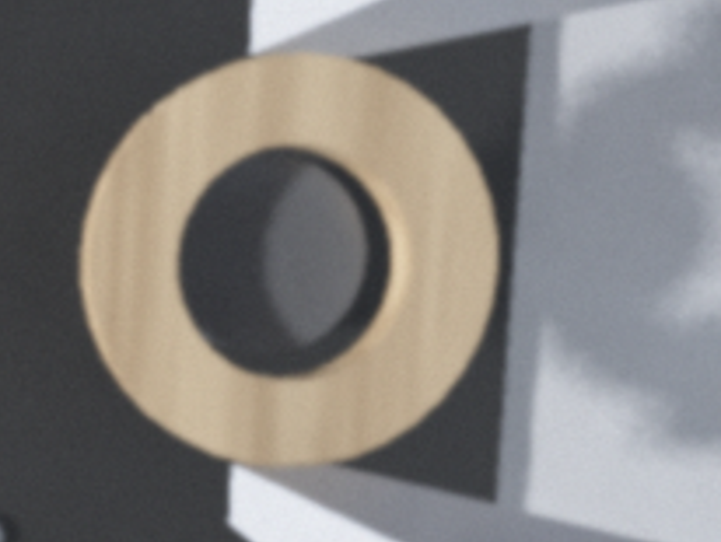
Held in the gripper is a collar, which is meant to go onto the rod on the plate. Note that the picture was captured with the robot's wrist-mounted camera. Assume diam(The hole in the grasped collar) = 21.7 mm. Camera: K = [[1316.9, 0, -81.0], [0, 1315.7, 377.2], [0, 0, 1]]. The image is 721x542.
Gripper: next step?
It's lined up and straight, so guide it straight on.
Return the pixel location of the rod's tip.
(268, 254)
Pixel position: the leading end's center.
(279, 262)
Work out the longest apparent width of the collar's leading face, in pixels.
403 px
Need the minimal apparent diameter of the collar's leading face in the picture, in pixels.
388 px
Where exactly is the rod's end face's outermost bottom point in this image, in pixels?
(265, 352)
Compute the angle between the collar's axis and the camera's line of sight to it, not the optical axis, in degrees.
18°
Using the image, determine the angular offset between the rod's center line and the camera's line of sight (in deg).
17°
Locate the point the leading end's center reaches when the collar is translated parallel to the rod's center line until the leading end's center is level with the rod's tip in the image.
(274, 262)
